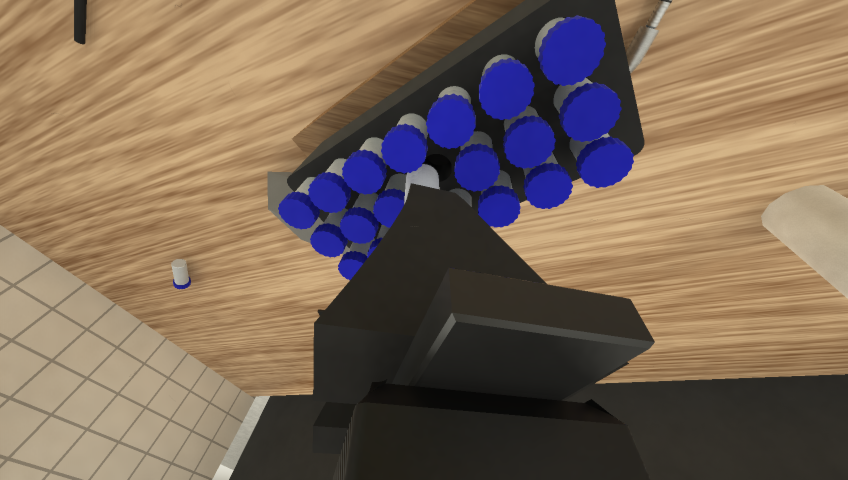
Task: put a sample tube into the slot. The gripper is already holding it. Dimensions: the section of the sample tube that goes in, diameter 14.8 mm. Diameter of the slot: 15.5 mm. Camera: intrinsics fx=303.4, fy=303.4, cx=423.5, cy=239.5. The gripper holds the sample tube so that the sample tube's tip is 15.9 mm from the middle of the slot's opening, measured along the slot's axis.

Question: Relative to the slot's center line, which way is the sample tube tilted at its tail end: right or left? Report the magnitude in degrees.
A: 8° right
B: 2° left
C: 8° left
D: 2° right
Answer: A
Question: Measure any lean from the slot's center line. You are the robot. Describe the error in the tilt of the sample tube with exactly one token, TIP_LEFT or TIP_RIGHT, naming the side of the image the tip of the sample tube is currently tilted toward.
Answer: TIP_LEFT
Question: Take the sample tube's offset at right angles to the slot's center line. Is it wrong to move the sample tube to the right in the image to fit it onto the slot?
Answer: No
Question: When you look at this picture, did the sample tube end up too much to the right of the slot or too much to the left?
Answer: left
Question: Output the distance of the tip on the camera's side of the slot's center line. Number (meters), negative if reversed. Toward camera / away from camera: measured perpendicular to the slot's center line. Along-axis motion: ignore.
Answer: 0.0021
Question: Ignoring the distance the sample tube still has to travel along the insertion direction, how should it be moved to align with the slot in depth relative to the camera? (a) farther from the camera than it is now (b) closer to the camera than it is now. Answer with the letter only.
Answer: a
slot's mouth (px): (436,168)
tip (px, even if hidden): (422,177)
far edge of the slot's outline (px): (433,181)
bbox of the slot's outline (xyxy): [421, 153, 451, 181]
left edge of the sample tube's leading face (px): (408,174)
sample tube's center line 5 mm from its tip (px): (422,183)
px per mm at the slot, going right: 2.0
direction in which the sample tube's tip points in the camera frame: [0.00, -0.70, 0.71]
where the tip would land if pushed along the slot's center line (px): (426,161)
